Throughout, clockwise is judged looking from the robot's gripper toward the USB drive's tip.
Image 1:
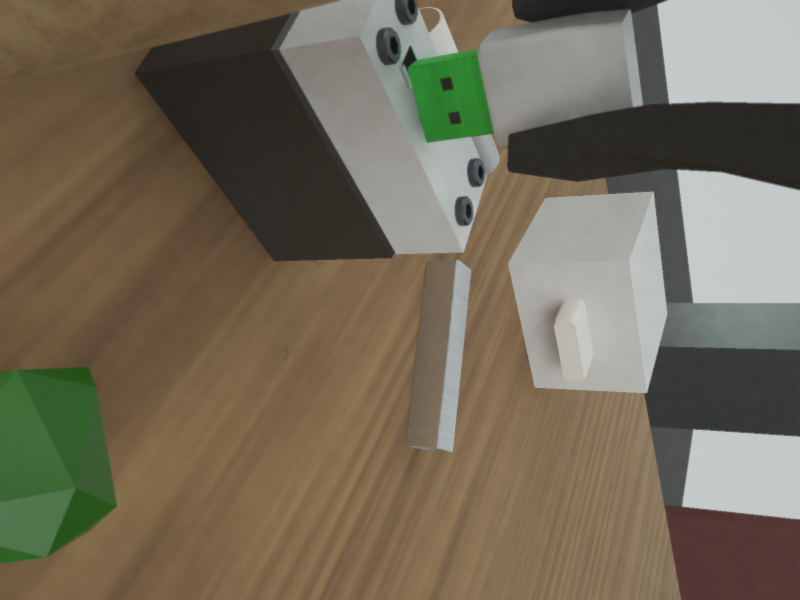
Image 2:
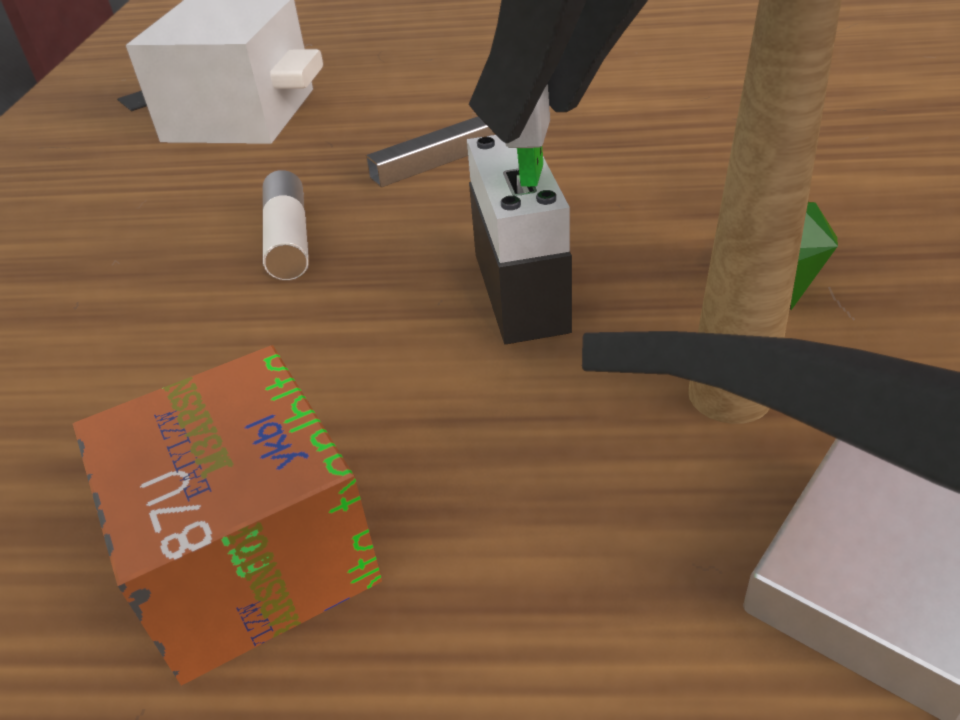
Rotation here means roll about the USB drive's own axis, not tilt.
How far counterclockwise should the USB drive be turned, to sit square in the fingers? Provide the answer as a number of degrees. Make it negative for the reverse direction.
-32
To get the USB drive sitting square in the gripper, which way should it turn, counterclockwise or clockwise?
Clockwise
